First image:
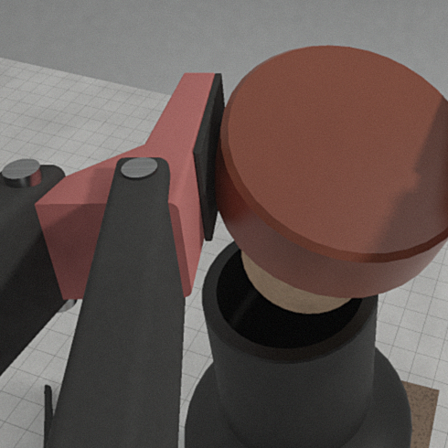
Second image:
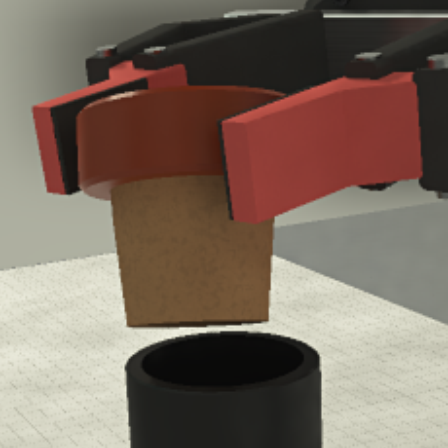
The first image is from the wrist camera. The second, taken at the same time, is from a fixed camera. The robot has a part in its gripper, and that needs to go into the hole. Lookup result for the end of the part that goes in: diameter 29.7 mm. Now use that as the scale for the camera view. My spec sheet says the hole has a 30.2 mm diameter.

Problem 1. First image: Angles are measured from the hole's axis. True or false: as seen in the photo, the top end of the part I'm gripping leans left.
False
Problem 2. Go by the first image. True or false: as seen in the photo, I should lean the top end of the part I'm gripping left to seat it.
True
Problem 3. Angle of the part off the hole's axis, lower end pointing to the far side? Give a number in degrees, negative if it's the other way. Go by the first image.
15.0
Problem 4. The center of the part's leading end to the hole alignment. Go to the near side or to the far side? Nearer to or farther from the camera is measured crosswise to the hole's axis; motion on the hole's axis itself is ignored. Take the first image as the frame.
Near side
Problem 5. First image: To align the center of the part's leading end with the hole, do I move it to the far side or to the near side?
Near side
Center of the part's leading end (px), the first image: [306, 251]
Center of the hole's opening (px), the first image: [290, 284]
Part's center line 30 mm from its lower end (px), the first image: [341, 171]
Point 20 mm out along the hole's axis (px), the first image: [286, 216]
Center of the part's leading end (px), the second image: [197, 324]
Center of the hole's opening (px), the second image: [222, 359]
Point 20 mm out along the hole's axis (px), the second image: [217, 254]
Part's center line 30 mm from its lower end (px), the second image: [191, 161]
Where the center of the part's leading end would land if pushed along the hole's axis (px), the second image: [199, 359]
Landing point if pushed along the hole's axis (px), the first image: [307, 274]
